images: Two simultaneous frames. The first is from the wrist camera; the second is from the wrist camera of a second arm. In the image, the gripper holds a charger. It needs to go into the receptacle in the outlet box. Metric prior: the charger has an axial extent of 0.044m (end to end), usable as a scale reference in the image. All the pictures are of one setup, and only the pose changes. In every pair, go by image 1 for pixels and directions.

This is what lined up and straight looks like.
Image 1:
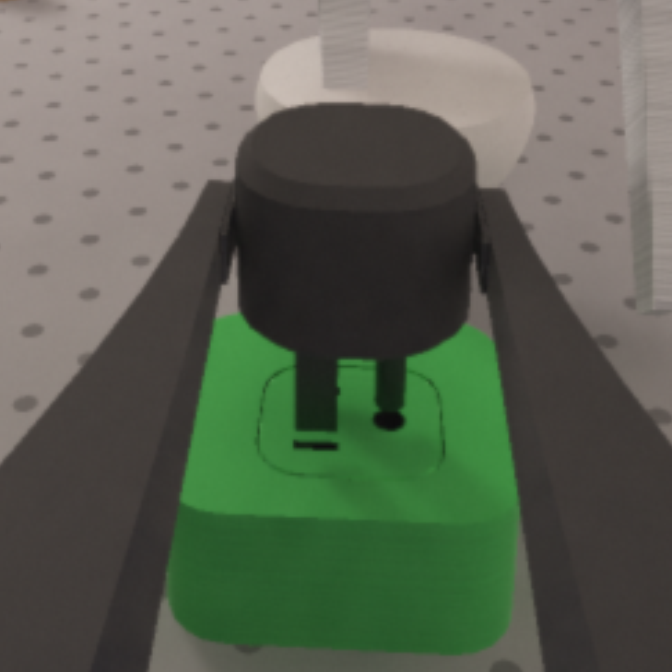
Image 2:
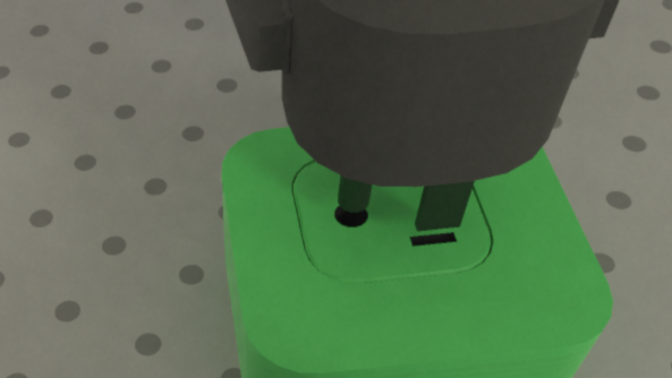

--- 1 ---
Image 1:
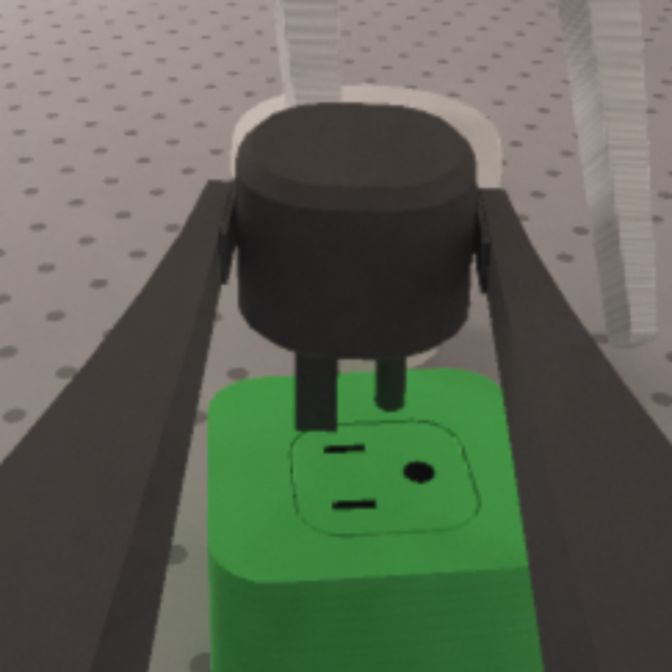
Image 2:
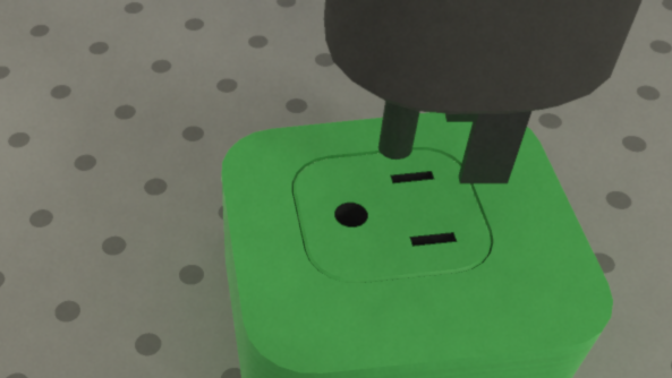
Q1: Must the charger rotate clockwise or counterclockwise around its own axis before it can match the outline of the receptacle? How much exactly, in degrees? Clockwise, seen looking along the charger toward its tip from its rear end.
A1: counterclockwise, 8°

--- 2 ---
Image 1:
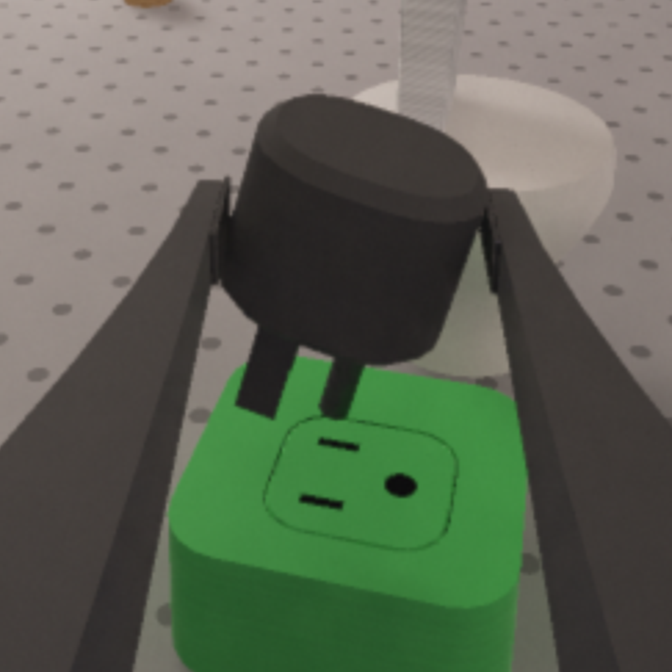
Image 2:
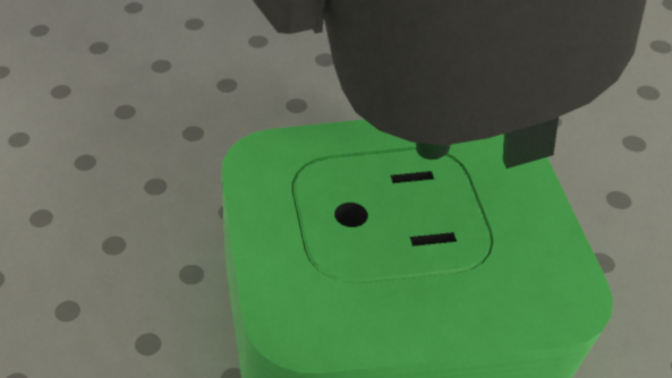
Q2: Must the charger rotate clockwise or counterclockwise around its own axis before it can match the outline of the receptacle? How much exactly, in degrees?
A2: clockwise, 2°
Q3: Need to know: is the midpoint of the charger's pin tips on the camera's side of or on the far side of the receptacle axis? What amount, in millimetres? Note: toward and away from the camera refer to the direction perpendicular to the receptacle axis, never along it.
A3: far side, 1.2 mm

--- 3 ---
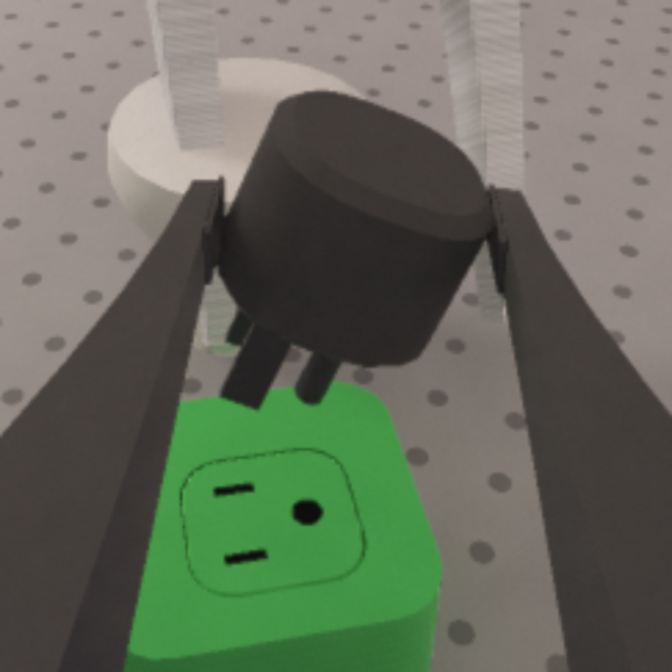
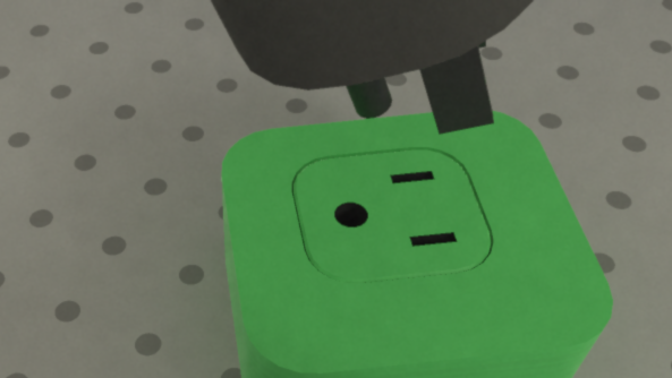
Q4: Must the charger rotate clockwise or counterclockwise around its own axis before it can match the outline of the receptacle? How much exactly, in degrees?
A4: counterclockwise, 13°
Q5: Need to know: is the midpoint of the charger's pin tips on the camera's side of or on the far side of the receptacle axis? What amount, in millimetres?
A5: far side, 3.0 mm
